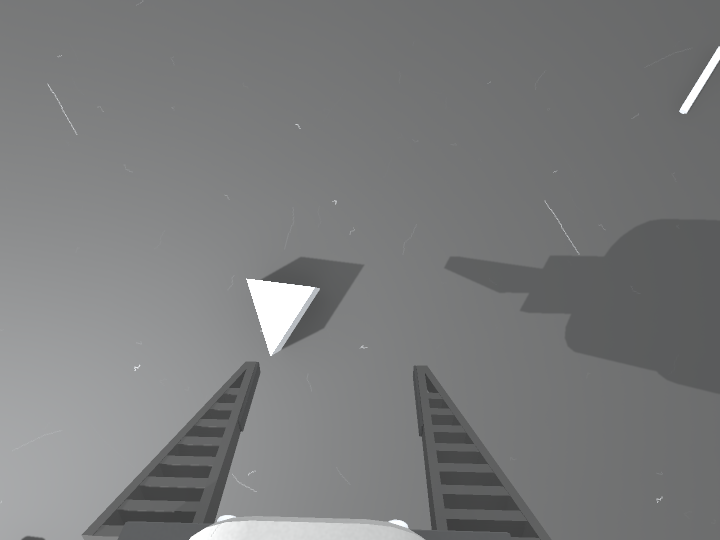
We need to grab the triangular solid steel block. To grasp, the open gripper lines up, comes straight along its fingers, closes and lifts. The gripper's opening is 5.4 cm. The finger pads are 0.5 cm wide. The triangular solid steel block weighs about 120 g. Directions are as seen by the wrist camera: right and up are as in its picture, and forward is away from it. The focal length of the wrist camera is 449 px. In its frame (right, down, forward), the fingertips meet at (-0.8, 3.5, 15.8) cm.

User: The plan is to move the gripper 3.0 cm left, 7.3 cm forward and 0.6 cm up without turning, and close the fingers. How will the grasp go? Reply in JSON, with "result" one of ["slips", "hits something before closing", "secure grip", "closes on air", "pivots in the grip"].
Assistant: {"result": "secure grip"}
